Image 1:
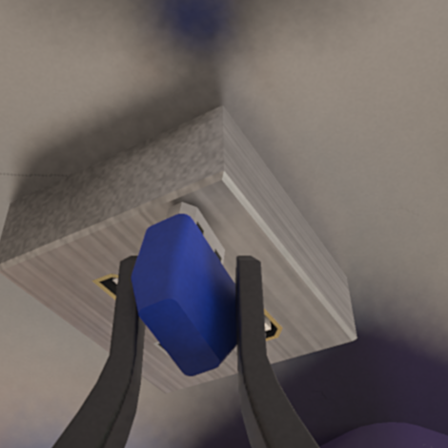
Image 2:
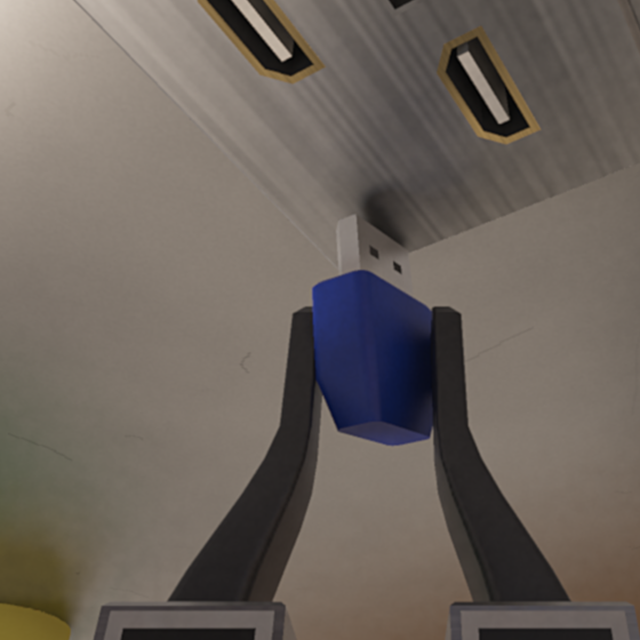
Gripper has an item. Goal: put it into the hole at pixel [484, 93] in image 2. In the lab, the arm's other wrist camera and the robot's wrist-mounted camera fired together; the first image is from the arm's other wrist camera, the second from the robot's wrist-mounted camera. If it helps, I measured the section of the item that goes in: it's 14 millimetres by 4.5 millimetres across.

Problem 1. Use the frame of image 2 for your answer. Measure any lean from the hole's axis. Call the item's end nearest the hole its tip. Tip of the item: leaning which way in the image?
Left

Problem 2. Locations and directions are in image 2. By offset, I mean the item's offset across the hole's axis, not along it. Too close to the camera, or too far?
Too far.

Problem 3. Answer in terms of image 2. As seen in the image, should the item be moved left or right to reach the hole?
Right

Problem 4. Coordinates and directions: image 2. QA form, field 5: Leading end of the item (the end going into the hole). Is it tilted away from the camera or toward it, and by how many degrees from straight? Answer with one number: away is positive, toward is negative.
-17°
